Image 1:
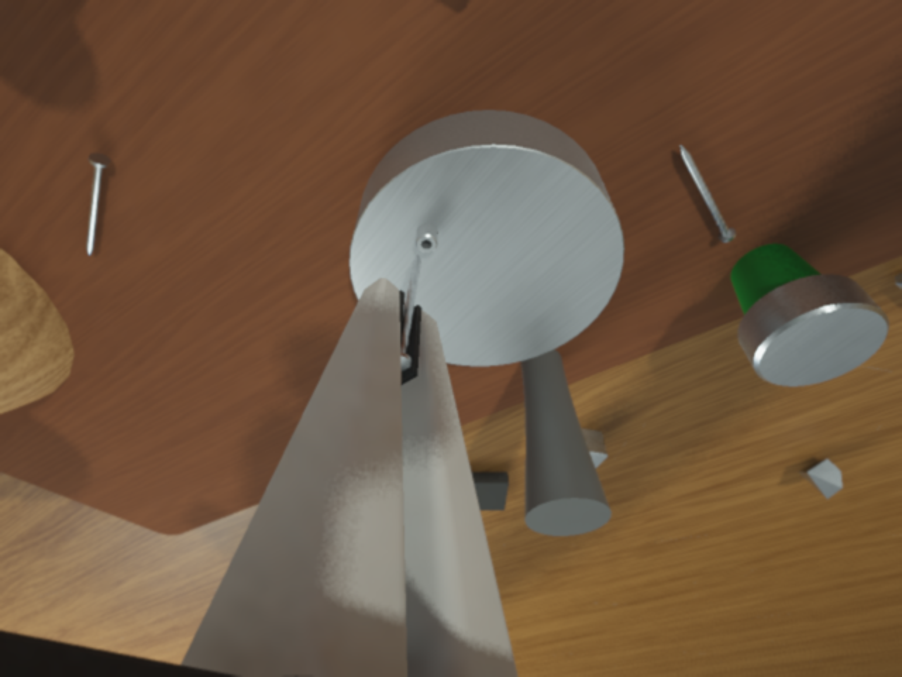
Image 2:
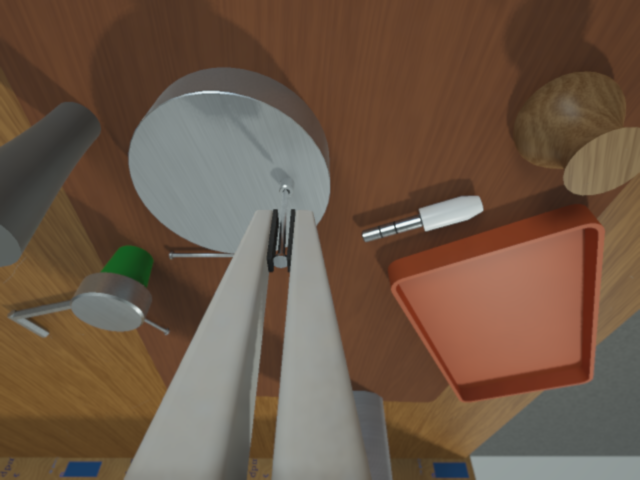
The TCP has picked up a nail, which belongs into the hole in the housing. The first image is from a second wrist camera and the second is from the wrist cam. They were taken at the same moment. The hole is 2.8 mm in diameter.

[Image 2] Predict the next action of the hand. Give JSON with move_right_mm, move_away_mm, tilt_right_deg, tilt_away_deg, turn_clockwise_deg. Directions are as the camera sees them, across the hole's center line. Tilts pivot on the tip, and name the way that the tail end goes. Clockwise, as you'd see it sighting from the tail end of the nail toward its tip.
{"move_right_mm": 0.4, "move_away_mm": 2.6, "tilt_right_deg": -1, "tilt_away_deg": 3, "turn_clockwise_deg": 0}
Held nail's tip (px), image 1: (418, 253)
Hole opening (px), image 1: (426, 244)
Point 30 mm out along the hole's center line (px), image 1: (421, 326)
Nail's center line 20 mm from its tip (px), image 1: (409, 306)
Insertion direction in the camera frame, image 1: [0.00, -0.71, 0.70]
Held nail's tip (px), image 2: (285, 188)
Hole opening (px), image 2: (286, 192)
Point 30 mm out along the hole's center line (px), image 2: (280, 250)
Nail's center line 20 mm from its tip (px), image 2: (283, 223)
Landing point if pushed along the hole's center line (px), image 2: (286, 186)
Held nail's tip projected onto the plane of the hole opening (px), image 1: (418, 250)
